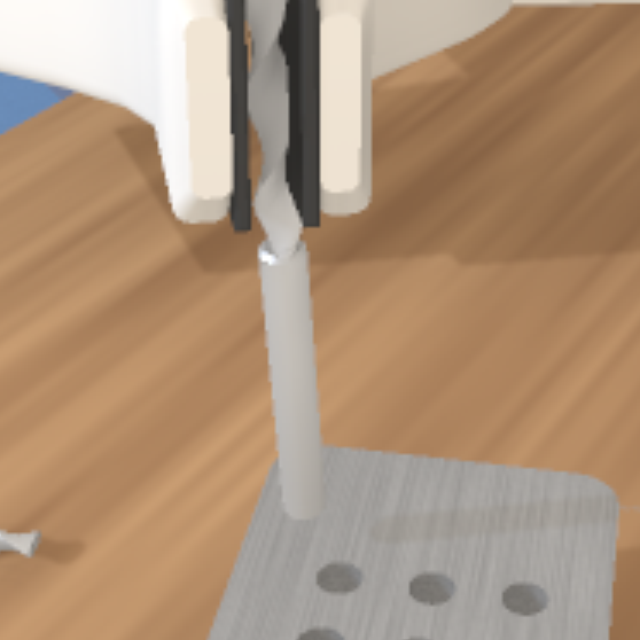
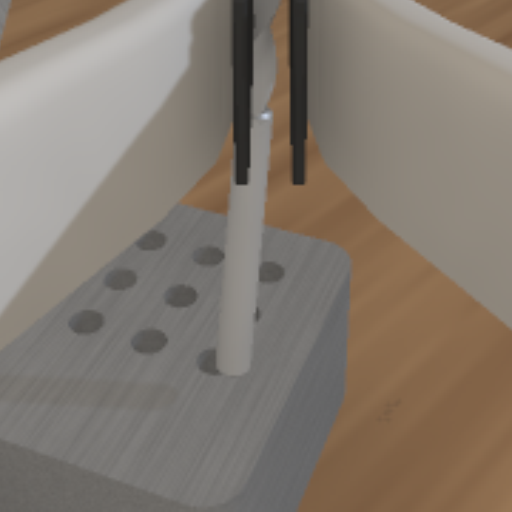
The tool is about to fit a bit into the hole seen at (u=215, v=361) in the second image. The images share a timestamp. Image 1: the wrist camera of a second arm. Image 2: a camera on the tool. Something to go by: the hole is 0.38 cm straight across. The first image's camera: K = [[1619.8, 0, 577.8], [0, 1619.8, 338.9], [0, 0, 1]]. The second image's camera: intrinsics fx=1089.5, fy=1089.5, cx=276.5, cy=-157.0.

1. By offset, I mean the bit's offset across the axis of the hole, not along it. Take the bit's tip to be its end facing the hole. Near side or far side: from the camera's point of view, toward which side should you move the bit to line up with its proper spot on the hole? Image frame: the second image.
Far side

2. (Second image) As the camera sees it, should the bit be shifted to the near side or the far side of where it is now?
the far side

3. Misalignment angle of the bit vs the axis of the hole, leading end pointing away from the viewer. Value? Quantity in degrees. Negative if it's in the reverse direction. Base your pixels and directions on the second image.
-5.6

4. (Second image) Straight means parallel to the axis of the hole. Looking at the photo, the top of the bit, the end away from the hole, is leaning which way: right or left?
right

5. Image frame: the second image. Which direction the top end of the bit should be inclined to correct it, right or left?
It should be inclined to the left.
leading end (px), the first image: [304, 507]
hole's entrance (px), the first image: [339, 577]
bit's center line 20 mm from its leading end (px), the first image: [288, 320]
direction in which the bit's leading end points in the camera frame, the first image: [-0.05, 0.75, 0.66]
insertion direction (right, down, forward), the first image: [-0.08, 0.82, 0.57]
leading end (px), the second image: [232, 367]
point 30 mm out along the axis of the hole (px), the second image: [217, 100]
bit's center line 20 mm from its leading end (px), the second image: [249, 177]
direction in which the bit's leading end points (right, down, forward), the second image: [-0.08, 0.98, 0.18]
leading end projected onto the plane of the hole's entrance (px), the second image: [232, 398]
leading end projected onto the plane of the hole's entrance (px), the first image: [305, 541]

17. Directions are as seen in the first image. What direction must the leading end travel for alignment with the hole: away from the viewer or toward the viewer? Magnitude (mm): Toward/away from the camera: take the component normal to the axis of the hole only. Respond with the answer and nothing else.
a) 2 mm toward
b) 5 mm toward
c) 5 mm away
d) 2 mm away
b

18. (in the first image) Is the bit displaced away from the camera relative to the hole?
Yes
